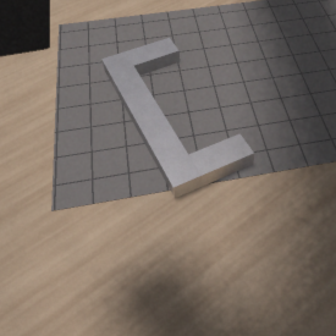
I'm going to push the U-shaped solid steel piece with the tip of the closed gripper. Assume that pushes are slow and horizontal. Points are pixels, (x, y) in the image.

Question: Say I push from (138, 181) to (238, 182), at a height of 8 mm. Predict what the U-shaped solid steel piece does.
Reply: It slides, and turns counterclockwise by about 20° (seen from above).
